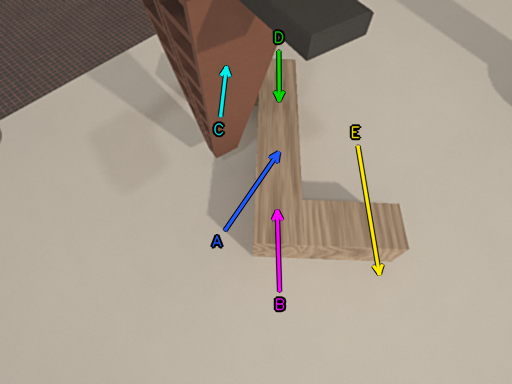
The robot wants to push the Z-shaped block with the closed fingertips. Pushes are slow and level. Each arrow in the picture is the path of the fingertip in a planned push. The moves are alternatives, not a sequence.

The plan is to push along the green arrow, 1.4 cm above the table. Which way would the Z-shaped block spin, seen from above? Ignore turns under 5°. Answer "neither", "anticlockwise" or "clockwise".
neither

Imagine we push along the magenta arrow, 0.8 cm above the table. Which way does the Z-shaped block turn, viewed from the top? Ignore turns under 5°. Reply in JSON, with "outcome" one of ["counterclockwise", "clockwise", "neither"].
{"outcome": "neither"}
